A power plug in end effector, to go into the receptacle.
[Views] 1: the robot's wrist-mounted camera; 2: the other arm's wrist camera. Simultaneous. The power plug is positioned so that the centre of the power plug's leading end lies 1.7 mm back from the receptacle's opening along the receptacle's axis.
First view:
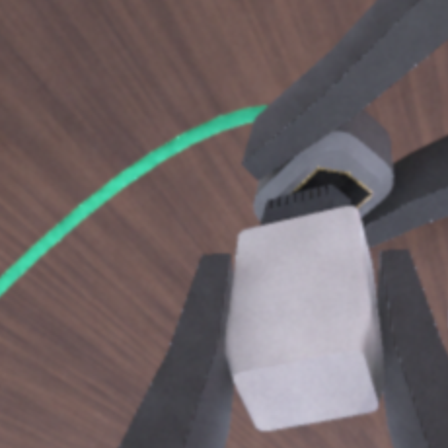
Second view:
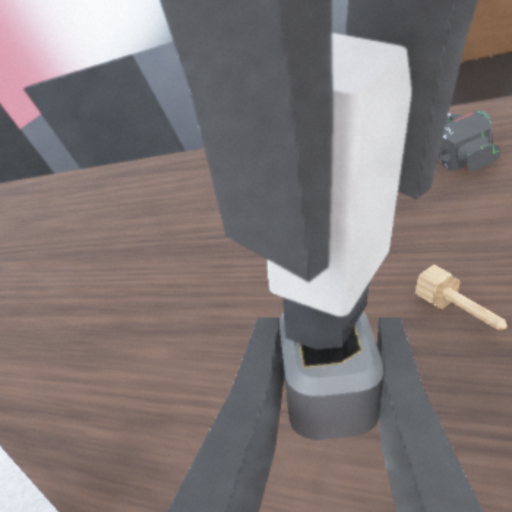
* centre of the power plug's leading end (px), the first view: (306, 214)
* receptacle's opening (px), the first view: (318, 206)
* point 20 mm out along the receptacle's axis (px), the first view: (312, 270)
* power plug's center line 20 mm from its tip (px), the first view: (306, 273)
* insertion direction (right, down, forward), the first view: [0.06, -0.71, 0.70]
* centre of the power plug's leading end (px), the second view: (330, 317)
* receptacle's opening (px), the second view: (326, 331)
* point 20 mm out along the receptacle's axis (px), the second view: (326, 248)
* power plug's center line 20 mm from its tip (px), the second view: (333, 239)
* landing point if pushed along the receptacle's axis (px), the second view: (330, 324)
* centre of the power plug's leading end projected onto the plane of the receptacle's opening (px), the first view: (306, 209)
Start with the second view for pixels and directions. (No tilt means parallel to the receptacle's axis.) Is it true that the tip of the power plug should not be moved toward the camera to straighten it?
No
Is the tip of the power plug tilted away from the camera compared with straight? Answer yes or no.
yes
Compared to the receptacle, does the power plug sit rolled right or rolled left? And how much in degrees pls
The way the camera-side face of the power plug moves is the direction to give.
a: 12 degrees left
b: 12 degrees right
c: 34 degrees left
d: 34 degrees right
c
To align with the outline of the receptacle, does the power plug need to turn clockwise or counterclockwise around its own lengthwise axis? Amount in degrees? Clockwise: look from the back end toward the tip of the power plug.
34 degrees counterclockwise
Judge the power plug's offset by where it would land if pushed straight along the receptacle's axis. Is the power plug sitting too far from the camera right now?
Yes
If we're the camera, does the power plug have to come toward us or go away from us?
toward us
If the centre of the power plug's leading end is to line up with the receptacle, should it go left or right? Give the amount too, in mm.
0.7 mm left
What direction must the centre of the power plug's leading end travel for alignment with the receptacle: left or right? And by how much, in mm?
0.7 mm left
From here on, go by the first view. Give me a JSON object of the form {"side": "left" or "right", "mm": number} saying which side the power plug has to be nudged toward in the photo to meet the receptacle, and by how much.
{"side": "right", "mm": 2.2}
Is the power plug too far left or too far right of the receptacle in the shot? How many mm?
Left, 2.2 mm
